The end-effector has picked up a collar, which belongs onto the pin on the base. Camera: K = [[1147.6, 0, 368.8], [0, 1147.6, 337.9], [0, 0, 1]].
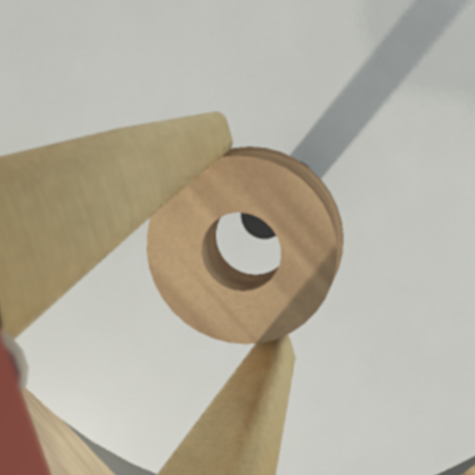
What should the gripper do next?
It's lined up and straight, so push it straight on.
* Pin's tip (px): [263, 216]
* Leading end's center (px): [253, 237]
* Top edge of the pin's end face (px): [262, 193]
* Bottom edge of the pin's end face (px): [264, 239]
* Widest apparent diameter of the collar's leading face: 183 px
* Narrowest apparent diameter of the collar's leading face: 174 px
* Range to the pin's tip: 21.0 cm
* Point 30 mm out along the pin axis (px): [232, 253]
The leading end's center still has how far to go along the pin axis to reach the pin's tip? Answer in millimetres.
Unclear when looking along the axis: roughly 4 to 26 mm. A look from the side would settle it.
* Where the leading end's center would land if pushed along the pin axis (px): [265, 223]
